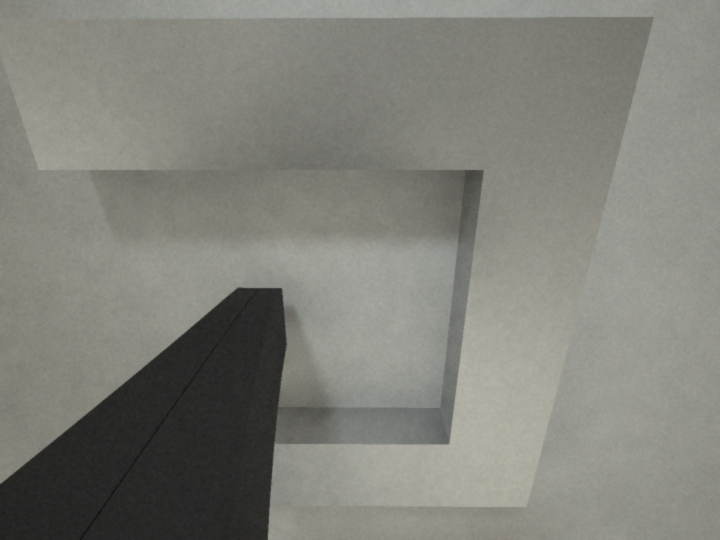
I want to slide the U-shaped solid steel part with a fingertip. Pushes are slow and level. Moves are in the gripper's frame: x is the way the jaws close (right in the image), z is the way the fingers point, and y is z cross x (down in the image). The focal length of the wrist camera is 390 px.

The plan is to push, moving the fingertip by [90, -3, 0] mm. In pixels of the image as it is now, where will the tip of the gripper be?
[585, 308]

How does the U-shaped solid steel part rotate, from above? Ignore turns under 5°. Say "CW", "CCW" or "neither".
neither
